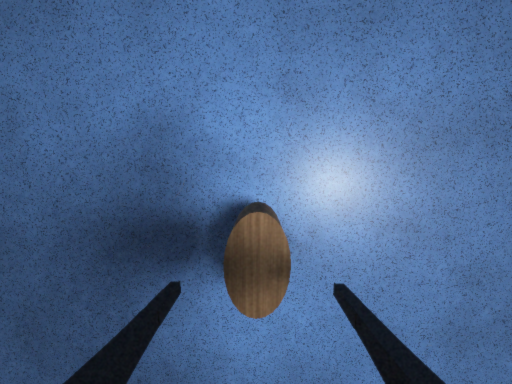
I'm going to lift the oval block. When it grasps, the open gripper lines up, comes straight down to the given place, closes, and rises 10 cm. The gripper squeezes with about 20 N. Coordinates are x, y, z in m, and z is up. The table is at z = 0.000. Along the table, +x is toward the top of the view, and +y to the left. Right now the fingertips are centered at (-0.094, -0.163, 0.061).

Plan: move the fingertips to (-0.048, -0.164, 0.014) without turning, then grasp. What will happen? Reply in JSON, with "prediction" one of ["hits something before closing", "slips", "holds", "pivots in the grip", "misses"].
{"prediction": "slips"}

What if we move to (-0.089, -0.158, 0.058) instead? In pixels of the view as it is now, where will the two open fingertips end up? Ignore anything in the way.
(174, 276) and (323, 278)

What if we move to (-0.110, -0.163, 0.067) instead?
(177, 317) and (336, 319)

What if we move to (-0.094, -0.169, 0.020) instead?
(206, 256) and (319, 257)

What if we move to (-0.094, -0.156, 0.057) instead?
(172, 282) and (319, 284)
